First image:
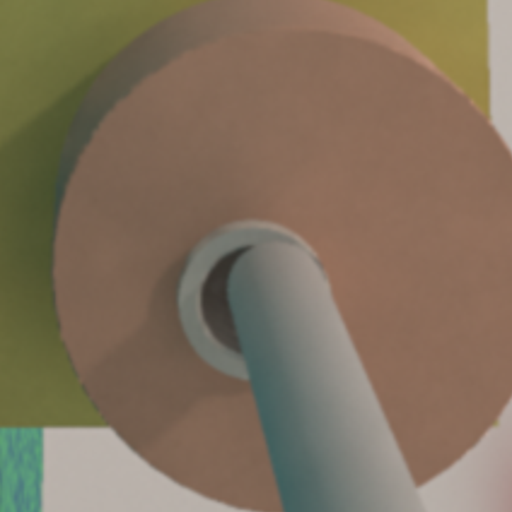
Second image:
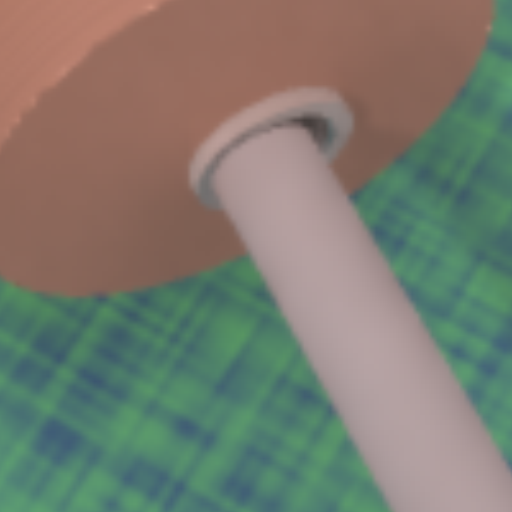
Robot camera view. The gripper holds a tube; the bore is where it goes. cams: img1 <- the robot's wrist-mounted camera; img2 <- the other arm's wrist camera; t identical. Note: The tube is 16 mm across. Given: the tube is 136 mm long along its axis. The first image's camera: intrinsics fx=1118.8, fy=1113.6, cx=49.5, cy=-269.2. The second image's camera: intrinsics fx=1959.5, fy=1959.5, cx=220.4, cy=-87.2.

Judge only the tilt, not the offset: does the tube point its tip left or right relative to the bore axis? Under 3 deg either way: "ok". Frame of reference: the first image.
ok

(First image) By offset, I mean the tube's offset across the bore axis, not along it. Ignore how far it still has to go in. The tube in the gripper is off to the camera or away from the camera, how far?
To the camera, 1.8 mm.
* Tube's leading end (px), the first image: [275, 289]
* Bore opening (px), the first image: [255, 303]
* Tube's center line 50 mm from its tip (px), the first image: [347, 496]
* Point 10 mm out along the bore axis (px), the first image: [265, 335]
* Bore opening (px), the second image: [275, 157]
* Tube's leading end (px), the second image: [261, 160]
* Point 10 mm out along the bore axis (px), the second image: [306, 212]
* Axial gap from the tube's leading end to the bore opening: 1.1 mm
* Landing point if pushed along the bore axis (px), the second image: [258, 154]
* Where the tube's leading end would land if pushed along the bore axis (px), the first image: [274, 286]

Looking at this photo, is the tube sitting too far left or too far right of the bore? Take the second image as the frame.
It's sitting too far left.
